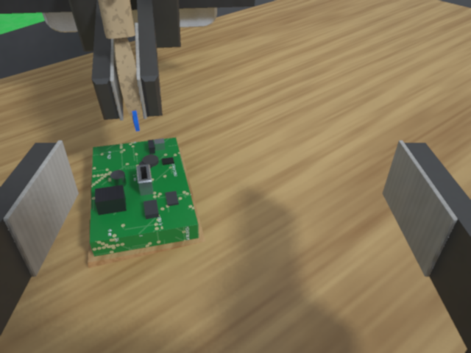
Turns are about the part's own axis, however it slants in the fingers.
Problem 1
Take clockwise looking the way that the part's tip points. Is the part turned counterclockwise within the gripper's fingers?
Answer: Yes
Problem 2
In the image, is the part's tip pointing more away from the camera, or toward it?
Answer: Away
